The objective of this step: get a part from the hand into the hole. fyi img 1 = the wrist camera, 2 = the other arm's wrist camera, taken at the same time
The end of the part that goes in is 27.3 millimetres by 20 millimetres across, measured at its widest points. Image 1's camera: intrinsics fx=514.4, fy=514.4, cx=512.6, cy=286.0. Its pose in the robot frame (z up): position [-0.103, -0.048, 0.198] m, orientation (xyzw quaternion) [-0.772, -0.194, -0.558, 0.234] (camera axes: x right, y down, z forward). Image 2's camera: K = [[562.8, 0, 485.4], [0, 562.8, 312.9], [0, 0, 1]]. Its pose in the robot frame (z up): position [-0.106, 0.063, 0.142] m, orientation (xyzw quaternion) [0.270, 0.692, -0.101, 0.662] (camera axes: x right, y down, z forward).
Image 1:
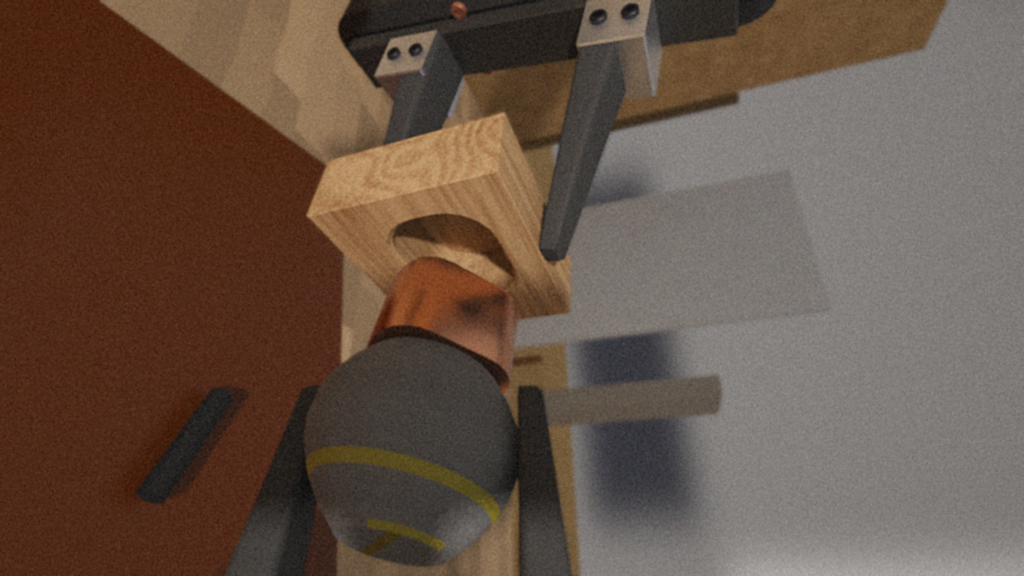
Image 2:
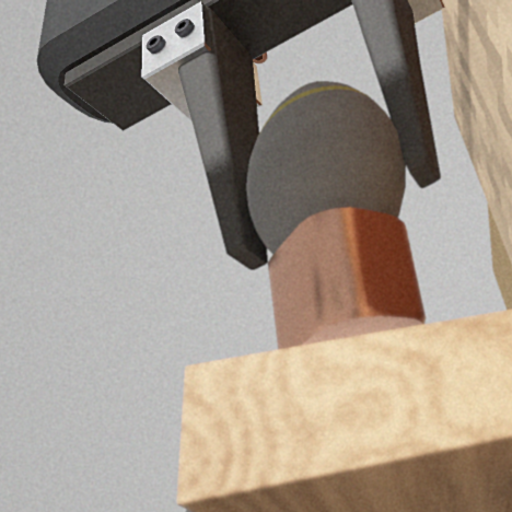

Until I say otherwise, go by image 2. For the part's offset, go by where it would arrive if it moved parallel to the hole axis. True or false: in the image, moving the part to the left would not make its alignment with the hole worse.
False

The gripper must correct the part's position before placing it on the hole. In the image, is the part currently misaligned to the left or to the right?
To the left

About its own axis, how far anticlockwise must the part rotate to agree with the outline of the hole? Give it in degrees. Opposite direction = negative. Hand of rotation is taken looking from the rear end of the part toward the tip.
-38

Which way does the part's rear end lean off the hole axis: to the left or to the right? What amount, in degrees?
3 deg left

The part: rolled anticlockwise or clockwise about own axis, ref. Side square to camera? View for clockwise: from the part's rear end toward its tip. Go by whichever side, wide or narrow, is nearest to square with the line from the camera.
Anticlockwise

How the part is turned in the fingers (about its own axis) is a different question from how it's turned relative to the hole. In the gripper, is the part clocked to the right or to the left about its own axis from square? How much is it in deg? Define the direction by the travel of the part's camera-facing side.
32 deg left

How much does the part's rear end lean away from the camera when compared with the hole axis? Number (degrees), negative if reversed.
-11

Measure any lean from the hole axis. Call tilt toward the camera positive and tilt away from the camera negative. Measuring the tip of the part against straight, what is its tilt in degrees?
-11°
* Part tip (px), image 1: (455, 300)
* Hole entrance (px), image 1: (455, 263)
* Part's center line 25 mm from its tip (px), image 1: (430, 398)
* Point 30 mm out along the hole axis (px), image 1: (435, 384)
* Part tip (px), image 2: (353, 346)
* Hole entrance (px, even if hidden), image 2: (374, 405)
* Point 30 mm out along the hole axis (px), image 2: (356, 261)
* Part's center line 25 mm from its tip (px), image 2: (332, 220)
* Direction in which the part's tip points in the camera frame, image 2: [0.23, 0.92, -0.32]
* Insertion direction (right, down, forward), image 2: [0.21, 0.84, -0.50]
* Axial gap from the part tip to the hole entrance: 11.2 mm
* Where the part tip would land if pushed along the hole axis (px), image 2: (359, 405)
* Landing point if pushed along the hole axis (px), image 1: (461, 259)

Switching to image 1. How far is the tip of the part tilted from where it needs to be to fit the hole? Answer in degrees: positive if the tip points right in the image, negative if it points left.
+4°

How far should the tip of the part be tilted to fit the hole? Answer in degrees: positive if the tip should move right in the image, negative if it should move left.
-4°

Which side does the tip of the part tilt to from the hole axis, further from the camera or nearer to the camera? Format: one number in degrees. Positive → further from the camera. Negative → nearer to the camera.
10

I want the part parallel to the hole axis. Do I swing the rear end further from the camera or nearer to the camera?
Further
